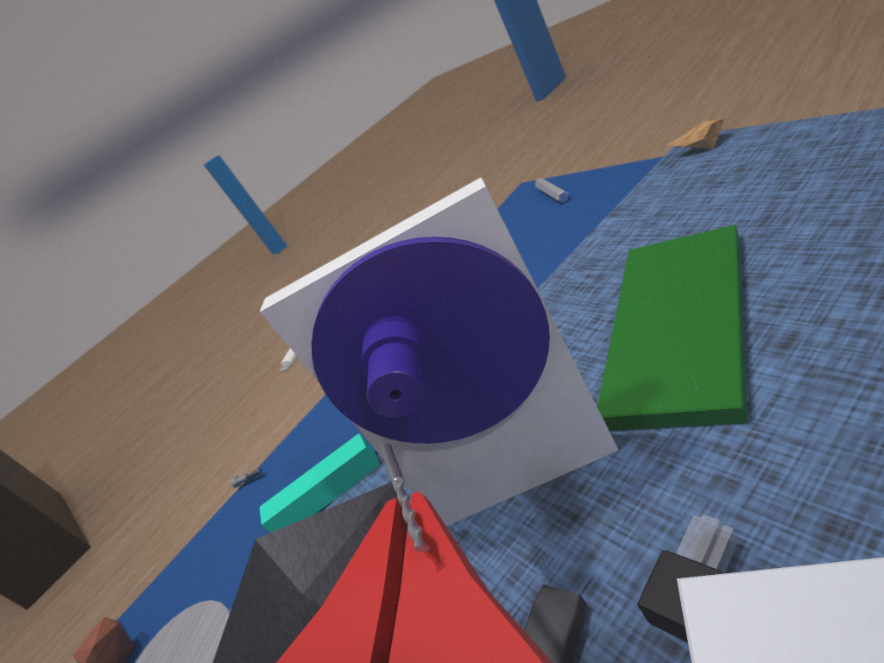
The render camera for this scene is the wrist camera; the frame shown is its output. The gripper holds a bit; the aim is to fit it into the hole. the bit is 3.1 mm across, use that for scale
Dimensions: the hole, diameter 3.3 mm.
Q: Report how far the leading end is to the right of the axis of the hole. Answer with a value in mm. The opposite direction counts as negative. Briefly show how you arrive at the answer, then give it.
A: Leading end at (386, 448), hole at (395, 395)
Gap along the axis ≈ 2.1 mm
Pushed straight in, it lands at (386, 443)
Its miss has a component of 9.9 px to the left
Scale that way ≈ 3.54 px/mm
Offset = 9.9 / 3.54 = 2.8 mm
Final answer: -2.8

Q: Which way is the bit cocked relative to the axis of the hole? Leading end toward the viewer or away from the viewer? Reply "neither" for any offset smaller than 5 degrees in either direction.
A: Away

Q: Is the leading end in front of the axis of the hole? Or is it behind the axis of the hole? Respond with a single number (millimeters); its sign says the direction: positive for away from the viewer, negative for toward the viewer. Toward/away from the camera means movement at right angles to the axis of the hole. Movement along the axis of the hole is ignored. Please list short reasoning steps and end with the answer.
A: Leading end at (386, 448), hole at (395, 395)
Gap along the axis ≈ 2.1 mm
Pushed straight in, it lands at (386, 443)
Its miss has a component of 47.6 px away from the viewer
Scale that way ≈ 2.75 px/mm
Offset = 47.6 / 2.75 = 17.3 mm
Final answer: 17.3
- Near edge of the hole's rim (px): (395, 390)
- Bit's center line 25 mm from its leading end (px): (398, 482)
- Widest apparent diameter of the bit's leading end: 11 px
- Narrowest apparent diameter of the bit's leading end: 10 px
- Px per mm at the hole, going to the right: 3.6
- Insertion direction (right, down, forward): [-0.09, -0.51, 0.86]
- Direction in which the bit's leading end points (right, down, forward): [-0.22, -0.13, 0.97]
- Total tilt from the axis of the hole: 24 degrees
